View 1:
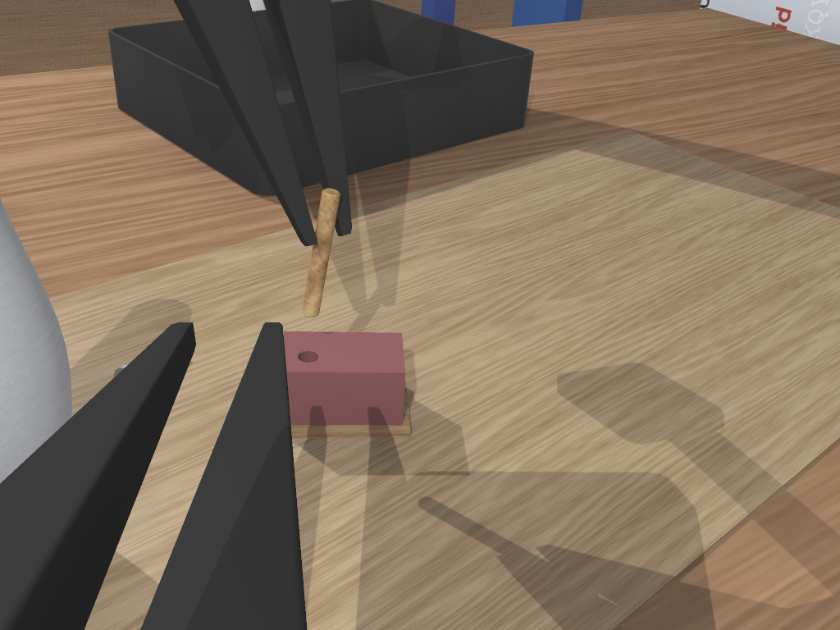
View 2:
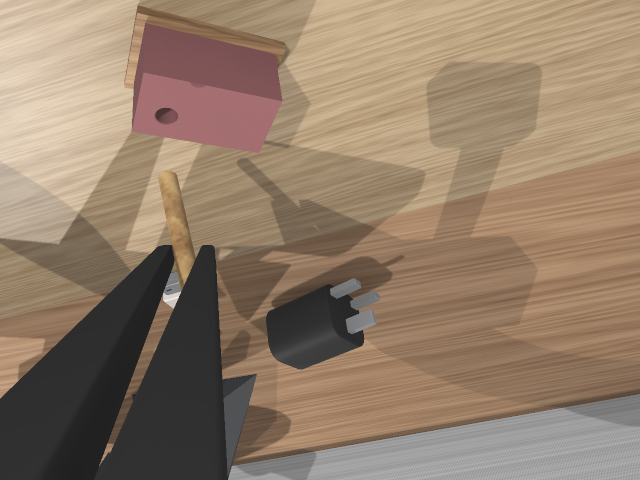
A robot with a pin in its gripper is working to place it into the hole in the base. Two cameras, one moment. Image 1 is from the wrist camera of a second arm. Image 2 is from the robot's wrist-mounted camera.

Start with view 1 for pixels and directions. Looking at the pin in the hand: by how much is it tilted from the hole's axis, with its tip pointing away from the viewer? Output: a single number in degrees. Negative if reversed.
-1

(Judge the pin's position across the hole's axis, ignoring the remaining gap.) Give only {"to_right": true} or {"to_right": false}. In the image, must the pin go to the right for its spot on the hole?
{"to_right": false}

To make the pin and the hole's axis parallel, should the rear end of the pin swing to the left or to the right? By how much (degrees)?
9° left

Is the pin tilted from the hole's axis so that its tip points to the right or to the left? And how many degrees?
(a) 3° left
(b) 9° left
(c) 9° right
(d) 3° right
b

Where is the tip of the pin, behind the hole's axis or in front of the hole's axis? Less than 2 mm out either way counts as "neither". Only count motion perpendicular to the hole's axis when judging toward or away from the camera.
in front

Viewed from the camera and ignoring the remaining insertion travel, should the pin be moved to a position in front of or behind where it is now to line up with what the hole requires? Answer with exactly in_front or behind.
behind

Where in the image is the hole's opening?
[308, 356]

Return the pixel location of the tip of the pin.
[310, 313]

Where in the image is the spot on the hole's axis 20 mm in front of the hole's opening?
[307, 304]

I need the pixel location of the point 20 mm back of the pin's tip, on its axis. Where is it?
[320, 257]

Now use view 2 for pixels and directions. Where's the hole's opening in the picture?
[166, 116]

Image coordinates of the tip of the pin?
[167, 176]

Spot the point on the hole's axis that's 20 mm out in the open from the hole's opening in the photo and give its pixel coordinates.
[166, 167]

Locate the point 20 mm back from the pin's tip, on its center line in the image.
[179, 231]

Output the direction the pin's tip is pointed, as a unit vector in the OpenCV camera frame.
[-0.29, -0.81, 0.50]

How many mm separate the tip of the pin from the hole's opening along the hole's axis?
19.4 mm

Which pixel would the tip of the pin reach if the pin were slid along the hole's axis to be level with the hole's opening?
[167, 127]

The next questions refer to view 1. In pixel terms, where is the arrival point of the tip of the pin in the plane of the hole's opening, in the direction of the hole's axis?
[310, 364]
